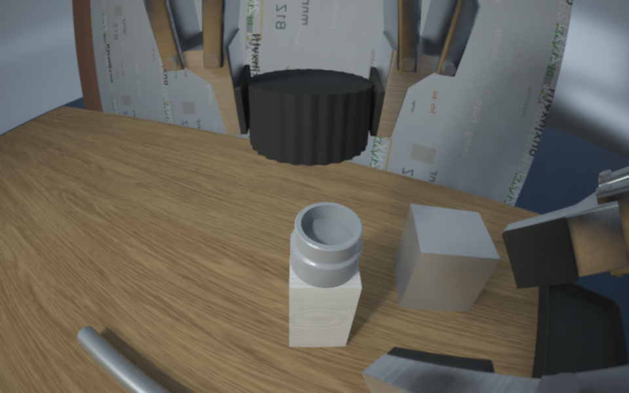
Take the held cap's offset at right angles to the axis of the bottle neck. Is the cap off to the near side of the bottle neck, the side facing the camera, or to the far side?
near

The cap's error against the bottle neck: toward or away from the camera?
Toward

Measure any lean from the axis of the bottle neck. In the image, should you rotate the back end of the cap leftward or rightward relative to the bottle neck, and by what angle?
Rightward, 3°

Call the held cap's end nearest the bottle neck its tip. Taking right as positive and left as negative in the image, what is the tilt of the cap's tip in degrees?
3°

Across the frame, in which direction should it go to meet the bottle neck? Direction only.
right

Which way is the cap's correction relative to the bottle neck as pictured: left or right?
Right

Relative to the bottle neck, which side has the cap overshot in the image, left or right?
Left

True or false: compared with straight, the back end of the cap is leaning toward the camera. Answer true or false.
false
